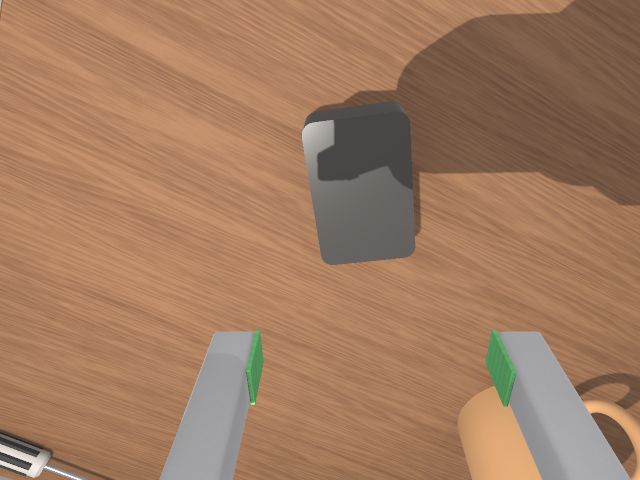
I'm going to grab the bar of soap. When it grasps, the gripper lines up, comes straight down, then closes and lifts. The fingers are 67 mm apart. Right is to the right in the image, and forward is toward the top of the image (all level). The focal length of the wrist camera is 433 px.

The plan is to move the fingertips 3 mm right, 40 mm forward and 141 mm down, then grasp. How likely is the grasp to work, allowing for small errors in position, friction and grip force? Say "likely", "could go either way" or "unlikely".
unlikely

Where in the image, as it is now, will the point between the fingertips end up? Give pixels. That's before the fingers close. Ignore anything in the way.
(363, 107)

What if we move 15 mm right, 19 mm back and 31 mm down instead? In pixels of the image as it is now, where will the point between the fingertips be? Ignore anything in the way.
(404, 329)

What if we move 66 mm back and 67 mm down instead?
(356, 353)
